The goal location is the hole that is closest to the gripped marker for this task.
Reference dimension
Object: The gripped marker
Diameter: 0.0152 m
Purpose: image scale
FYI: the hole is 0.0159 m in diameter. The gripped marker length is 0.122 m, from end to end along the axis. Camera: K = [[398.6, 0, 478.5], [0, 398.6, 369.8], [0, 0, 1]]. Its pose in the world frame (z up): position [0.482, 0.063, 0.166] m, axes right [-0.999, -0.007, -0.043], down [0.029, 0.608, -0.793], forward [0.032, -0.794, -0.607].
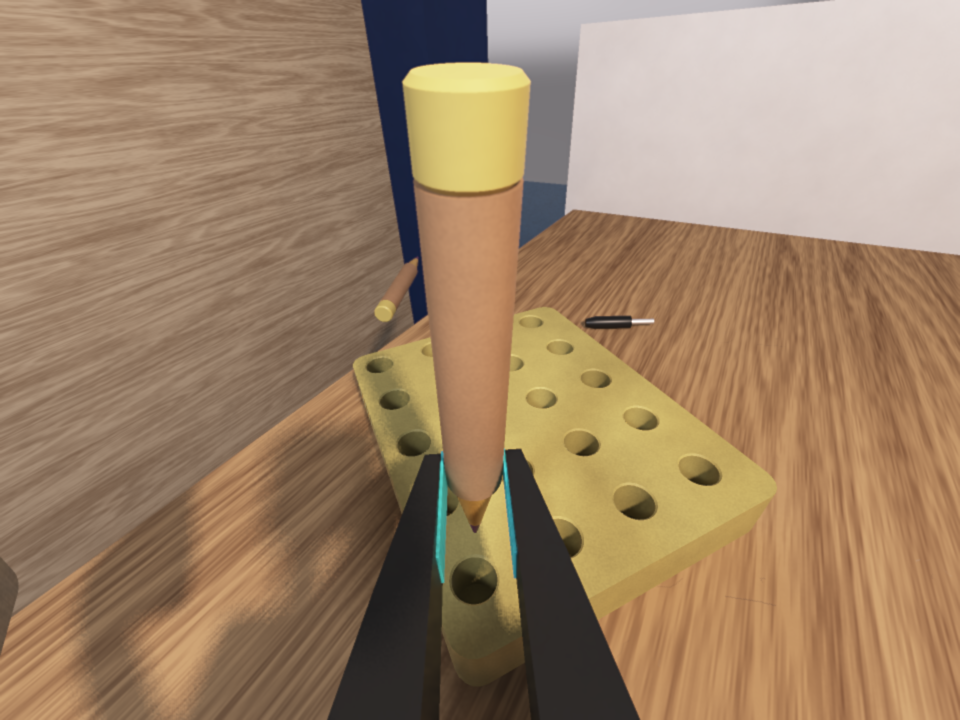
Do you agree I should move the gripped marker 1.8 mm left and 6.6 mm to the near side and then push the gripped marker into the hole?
No. Swing the gripped marker's rear end 6.4° to the far side, pivoting on its leading end. Then make that move, and push it straight in.

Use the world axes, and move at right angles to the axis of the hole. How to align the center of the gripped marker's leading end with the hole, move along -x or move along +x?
+x

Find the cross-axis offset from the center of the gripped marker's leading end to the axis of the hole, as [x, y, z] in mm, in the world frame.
[1.1, 6.8, 0.0]

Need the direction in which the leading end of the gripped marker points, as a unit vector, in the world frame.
[0.04, -0.11, -0.99]
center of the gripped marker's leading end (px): (475, 530)
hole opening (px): (474, 578)
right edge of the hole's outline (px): (497, 575)
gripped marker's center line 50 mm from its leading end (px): (473, 438)
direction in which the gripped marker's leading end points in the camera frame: [0.00, 0.72, 0.69]
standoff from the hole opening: 18.5 mm
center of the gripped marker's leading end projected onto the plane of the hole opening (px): (477, 559)
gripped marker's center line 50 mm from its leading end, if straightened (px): (465, 422)
